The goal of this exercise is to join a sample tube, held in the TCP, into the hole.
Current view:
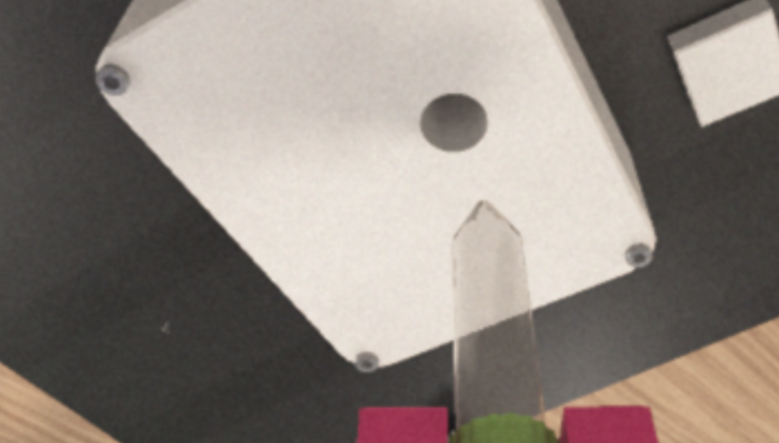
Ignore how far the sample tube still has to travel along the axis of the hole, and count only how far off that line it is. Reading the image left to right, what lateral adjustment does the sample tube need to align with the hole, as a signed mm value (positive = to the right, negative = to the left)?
-4.9 mm
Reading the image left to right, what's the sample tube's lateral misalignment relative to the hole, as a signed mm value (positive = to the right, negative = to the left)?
+4.9 mm
